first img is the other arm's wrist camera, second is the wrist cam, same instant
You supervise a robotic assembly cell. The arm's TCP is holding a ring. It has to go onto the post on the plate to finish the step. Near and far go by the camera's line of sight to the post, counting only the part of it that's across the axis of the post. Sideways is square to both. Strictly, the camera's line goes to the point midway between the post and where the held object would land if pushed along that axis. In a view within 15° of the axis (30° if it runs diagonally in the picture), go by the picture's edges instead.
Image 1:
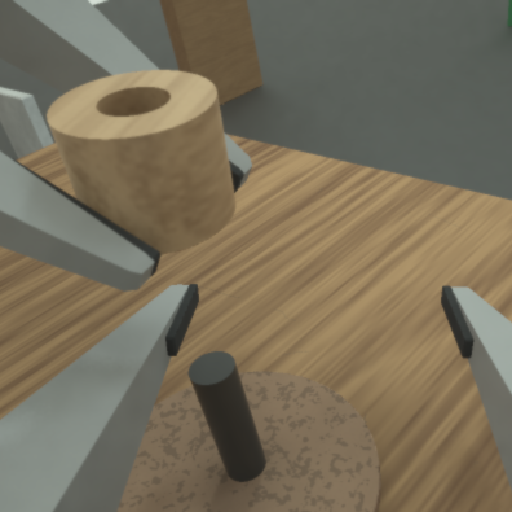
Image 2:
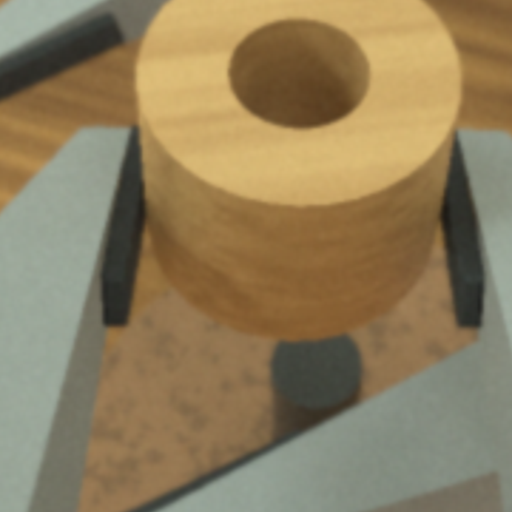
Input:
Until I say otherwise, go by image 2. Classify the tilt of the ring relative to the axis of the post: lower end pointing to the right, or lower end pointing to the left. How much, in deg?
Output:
1° left
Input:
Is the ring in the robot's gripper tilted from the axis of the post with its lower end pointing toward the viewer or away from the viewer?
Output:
toward
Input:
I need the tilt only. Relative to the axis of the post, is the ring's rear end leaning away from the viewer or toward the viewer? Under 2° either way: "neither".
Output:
away
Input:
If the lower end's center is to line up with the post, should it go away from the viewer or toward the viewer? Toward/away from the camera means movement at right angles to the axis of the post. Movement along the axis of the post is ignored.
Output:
away
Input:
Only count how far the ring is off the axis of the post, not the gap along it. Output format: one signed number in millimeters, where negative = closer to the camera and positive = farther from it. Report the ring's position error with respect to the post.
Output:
-1.2
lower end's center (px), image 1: (163, 213)
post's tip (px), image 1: (211, 367)
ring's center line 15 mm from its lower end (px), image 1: (143, 136)
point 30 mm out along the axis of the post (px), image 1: (171, 252)
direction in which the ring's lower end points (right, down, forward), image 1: [0.04, 0.74, 0.67]
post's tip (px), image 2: (316, 364)
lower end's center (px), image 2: (292, 217)
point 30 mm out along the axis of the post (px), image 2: (321, 240)
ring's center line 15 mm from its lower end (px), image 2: (297, 117)
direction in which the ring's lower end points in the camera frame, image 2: [-0.04, 0.57, 0.82]
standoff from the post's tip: 36.7 mm
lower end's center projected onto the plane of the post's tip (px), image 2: (291, 373)
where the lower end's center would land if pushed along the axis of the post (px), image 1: (213, 357)
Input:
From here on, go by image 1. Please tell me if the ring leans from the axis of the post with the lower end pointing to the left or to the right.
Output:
left
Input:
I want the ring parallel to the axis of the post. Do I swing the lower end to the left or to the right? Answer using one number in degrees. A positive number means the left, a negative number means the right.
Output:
-3
